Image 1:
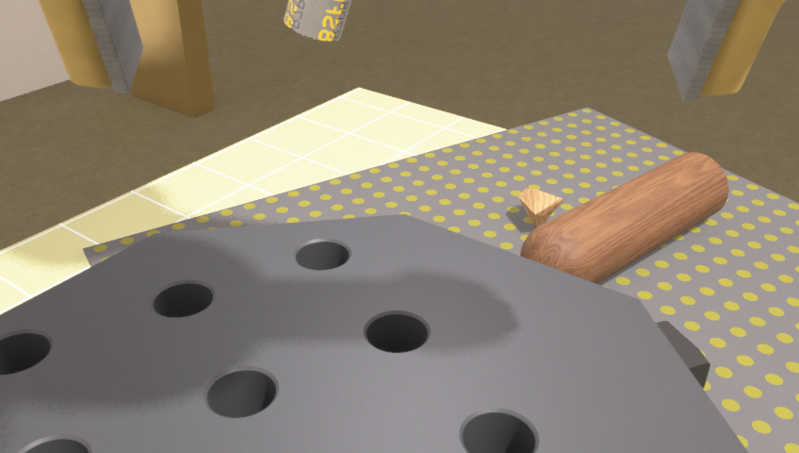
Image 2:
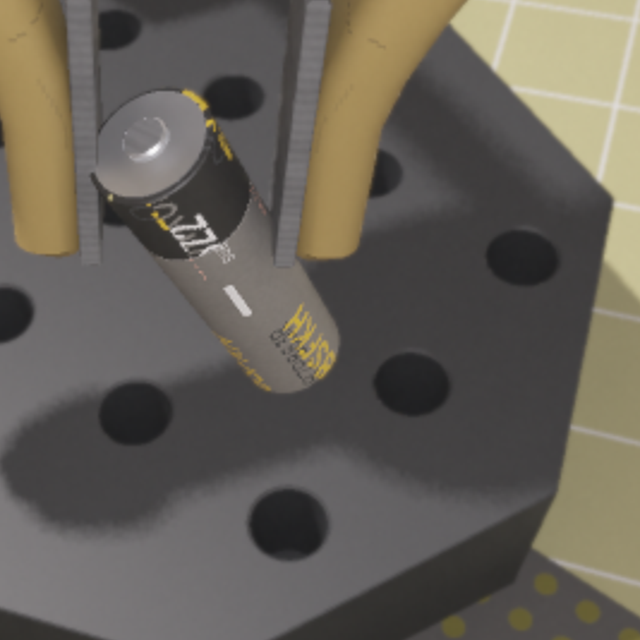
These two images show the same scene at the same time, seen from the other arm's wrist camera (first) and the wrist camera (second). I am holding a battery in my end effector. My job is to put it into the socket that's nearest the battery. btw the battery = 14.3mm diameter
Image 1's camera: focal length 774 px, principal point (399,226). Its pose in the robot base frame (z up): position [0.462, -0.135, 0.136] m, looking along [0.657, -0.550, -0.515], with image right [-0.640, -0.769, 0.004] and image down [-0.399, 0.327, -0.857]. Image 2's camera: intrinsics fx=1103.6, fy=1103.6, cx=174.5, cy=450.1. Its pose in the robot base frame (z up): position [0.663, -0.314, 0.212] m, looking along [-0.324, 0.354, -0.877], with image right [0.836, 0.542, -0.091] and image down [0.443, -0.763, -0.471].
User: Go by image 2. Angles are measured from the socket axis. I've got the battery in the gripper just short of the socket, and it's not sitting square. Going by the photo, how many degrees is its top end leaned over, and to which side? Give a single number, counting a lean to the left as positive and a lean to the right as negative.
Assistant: 17.2°
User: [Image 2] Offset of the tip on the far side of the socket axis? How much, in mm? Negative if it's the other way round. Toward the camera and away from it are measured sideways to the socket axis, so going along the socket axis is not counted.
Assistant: -2
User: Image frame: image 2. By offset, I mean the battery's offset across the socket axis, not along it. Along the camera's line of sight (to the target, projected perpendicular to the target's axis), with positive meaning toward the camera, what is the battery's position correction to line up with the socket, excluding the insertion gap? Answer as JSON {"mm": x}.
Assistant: {"mm": -2}
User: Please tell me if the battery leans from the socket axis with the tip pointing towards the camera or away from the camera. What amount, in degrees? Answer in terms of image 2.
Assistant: Away, 6.9°
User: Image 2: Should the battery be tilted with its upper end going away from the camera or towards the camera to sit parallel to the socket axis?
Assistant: Away
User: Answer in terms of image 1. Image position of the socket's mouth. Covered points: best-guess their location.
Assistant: (322,253)
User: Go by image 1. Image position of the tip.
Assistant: (311,29)
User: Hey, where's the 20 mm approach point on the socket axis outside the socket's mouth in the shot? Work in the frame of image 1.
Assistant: (318,191)
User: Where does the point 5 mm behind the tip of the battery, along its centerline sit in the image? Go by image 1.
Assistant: (317,10)
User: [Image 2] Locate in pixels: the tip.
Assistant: (290,348)
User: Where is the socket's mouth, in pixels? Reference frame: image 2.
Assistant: (288,522)
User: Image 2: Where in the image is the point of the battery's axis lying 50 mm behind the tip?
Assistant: (148,143)
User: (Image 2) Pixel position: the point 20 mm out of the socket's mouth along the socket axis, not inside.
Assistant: (288,476)
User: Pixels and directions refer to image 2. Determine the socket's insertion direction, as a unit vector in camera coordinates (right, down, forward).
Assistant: [0.09, 0.47, 0.88]
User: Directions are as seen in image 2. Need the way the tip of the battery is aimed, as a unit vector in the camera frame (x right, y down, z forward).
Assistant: [0.39, 0.35, 0.86]
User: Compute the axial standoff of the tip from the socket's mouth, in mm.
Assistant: 64 mm
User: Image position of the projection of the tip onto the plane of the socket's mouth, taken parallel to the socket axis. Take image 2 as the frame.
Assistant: (290,530)
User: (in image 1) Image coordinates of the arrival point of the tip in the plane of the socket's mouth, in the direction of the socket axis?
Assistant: (323,250)
